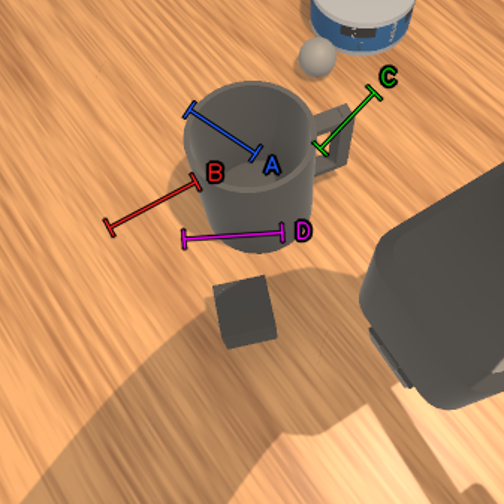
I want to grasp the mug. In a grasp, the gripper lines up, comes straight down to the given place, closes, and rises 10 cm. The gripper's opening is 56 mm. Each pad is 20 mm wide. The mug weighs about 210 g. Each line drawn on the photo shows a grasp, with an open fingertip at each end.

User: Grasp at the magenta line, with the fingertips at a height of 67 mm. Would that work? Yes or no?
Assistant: No
